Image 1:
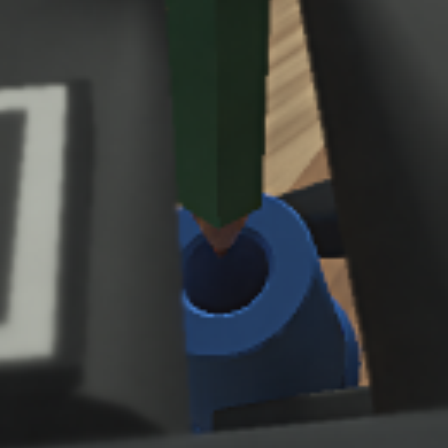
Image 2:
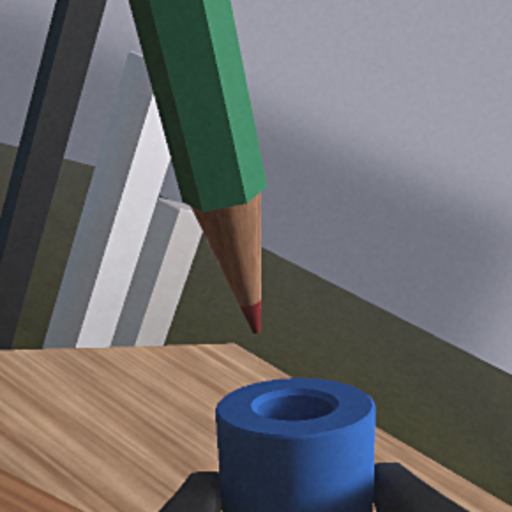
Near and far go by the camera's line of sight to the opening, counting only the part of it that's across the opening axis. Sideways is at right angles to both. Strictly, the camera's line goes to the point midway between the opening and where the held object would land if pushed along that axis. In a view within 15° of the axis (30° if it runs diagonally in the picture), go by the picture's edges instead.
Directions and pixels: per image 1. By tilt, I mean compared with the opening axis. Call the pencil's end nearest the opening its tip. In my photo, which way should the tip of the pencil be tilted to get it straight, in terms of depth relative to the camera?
Toward the camera
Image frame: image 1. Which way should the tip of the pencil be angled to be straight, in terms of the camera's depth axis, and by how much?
Toward the camera, 14°
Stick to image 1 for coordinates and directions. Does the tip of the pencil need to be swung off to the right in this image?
Yes.
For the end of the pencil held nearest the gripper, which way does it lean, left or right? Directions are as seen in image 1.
right
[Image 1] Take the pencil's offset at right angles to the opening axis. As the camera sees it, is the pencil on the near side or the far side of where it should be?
the near side
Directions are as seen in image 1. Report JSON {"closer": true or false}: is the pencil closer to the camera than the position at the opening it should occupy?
{"closer": true}
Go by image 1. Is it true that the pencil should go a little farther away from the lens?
Yes
